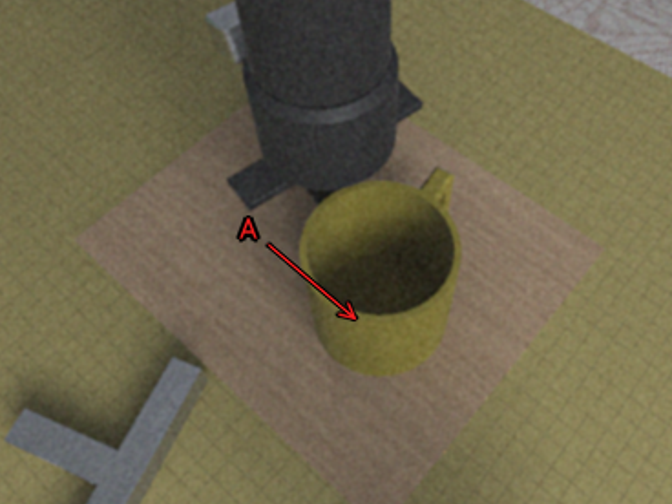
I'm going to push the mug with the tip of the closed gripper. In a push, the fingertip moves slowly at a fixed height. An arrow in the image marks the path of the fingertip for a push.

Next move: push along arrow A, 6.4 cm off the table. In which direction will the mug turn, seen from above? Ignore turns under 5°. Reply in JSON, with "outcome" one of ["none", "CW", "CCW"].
{"outcome": "CCW"}
